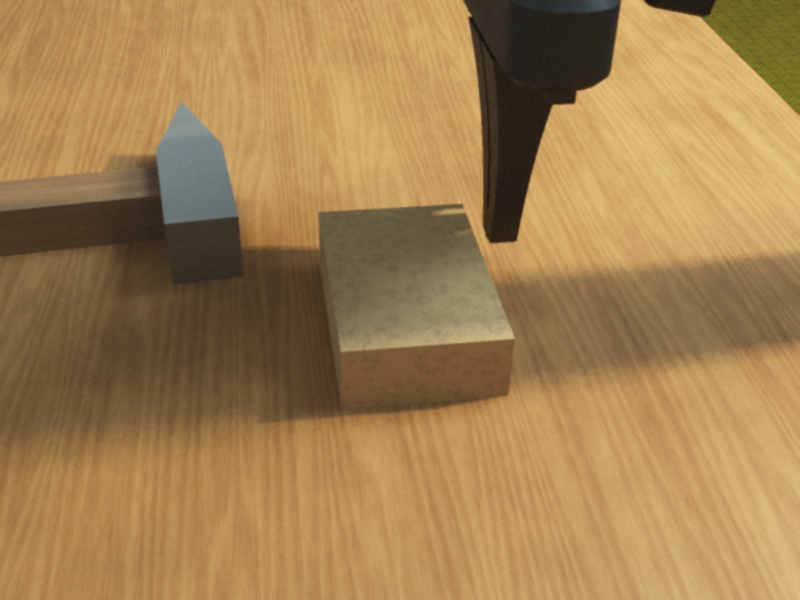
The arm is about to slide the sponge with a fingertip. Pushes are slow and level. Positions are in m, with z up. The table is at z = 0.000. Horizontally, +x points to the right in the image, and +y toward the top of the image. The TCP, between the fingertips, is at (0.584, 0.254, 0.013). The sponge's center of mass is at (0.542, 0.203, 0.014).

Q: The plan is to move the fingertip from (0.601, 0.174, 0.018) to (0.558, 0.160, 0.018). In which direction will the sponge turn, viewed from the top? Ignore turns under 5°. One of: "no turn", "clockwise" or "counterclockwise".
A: clockwise
